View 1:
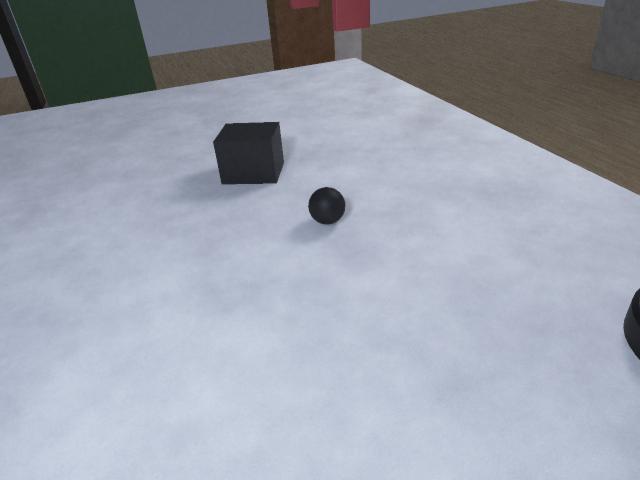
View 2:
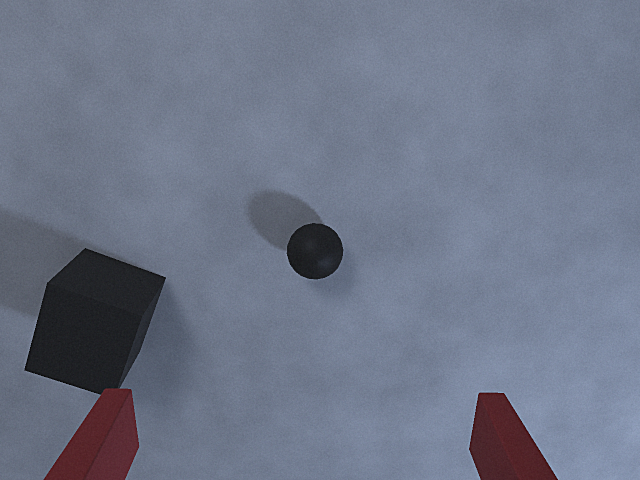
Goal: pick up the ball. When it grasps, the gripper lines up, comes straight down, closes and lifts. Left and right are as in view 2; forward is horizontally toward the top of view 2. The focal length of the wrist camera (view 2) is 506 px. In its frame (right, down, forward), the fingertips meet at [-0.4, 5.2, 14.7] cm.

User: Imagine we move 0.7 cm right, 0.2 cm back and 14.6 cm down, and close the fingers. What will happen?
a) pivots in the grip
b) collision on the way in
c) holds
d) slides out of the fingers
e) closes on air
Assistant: c

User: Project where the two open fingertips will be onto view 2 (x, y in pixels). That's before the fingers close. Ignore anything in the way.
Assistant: [233, 239] and [408, 242]

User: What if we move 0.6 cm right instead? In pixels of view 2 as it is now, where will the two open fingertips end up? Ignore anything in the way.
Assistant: [156, 418] and [494, 421]

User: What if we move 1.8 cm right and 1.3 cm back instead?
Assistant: [203, 452] and [529, 454]

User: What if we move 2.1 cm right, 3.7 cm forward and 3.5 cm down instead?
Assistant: [219, 252] and [517, 257]

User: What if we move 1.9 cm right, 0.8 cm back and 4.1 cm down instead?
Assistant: [225, 358] and [489, 361]
